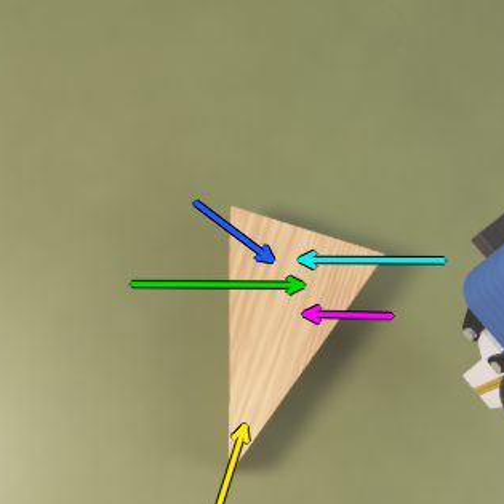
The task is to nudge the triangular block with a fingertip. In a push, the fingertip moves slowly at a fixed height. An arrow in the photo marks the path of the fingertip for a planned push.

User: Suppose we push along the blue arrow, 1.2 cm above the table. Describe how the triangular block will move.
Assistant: It slides, and turns clockwise by about 20° (seen from above).
